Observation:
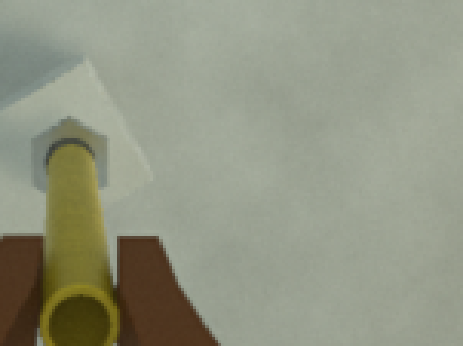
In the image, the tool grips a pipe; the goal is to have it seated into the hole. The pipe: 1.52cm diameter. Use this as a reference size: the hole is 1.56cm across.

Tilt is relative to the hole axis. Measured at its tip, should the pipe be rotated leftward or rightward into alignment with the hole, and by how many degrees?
Rightward, 2.0°
